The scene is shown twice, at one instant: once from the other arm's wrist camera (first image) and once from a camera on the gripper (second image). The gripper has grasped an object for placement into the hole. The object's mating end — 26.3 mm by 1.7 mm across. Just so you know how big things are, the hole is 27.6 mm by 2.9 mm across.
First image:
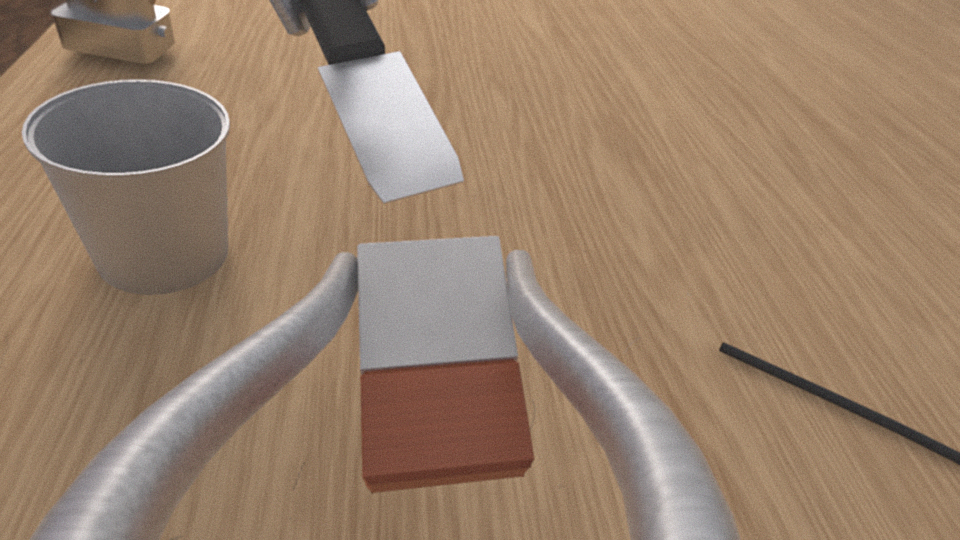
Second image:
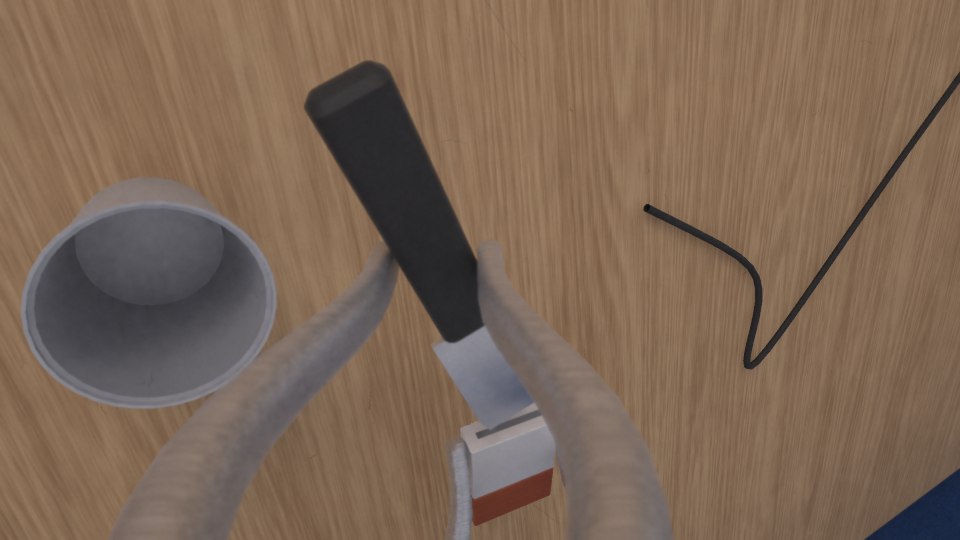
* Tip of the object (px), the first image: (424, 192)
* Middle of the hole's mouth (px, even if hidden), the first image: (429, 251)
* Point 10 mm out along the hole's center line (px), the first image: (426, 220)
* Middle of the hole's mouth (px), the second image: (510, 423)
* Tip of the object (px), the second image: (517, 411)
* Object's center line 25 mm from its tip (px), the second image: (498, 375)
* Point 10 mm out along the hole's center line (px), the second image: (510, 407)
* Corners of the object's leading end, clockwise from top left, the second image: (489, 427), (544, 393), (545, 395), (490, 429)
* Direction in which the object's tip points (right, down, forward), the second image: [0.30, 0.64, 0.71]
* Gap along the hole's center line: 15.3 mm
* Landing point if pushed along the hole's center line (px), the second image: (516, 435)
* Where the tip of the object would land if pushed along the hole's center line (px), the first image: (428, 239)

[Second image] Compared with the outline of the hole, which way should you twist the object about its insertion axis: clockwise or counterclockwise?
Twist it clockwise.

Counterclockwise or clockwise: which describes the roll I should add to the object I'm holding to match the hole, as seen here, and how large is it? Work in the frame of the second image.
Clockwise, 3°.

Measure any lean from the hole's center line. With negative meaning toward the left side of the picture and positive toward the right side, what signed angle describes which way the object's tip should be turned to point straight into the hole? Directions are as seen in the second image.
-16°

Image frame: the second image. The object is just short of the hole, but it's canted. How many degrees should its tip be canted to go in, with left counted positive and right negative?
+16°

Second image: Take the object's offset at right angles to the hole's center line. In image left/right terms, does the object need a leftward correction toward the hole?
Yes

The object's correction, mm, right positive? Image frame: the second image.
-2.6 mm

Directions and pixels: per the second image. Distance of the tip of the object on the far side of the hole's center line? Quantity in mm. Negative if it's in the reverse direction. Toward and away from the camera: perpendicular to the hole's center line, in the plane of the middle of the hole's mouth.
-5.2

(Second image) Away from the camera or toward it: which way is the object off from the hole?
toward

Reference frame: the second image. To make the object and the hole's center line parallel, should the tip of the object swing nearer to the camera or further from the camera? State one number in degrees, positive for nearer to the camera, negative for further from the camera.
+7

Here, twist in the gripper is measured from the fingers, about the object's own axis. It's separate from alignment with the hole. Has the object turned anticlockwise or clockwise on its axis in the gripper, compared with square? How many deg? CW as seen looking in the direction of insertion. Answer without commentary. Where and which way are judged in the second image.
Anticlockwise, 26 degrees
